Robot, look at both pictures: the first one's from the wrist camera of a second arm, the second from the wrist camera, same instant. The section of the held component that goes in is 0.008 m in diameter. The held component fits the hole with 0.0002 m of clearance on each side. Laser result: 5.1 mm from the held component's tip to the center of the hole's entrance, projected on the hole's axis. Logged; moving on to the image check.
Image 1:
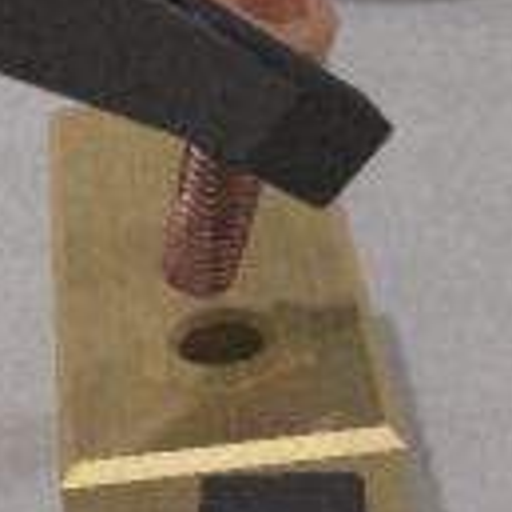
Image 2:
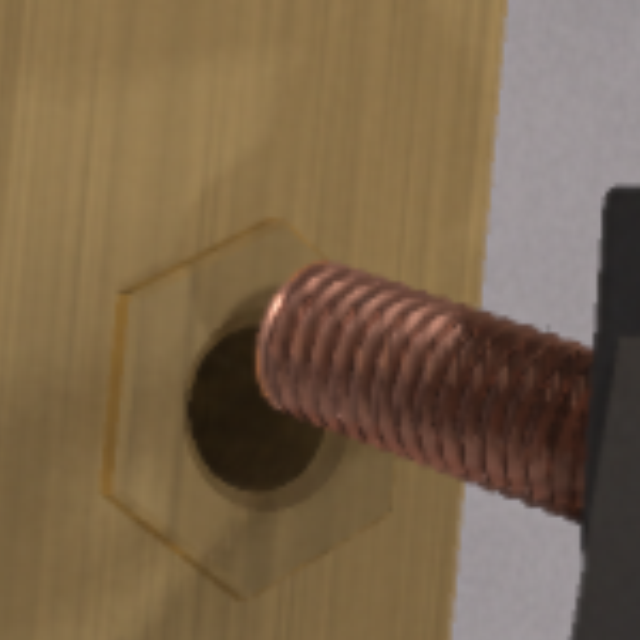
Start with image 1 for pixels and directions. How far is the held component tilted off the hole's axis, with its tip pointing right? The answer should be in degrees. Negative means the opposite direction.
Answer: -16.8

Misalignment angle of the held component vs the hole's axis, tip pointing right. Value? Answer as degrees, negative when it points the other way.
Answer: -16.8

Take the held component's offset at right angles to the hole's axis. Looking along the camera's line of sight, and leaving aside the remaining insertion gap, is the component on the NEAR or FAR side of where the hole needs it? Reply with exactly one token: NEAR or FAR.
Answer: FAR

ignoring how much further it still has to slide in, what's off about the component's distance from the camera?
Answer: it's too far
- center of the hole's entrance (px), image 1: (221, 336)
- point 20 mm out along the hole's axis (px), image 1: (200, 144)
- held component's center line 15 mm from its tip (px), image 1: (229, 149)
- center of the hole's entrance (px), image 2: (270, 409)
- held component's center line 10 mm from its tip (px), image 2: (468, 393)

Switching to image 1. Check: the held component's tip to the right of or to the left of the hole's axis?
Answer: left
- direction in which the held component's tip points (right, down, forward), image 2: [-0.82, -0.29, 0.49]
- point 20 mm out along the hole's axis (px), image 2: (523, 426)

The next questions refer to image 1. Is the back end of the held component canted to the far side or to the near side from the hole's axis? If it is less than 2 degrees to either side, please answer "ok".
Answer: near side

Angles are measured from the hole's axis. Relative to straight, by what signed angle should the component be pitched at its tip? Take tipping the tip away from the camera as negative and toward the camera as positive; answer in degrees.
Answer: +13.2°
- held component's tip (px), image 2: (306, 336)
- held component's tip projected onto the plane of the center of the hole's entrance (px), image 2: (247, 334)
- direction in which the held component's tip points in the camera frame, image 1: [-0.23, 0.63, 0.74]
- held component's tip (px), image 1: (195, 273)
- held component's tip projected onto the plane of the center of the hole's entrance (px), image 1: (200, 319)

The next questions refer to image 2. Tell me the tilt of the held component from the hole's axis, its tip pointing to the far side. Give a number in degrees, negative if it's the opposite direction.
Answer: -16.4

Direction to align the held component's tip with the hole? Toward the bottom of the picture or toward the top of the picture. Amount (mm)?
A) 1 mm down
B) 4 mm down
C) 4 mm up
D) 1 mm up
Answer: B

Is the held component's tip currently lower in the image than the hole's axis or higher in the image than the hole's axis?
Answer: higher

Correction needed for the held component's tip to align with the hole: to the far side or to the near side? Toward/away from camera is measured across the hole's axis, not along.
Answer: far side
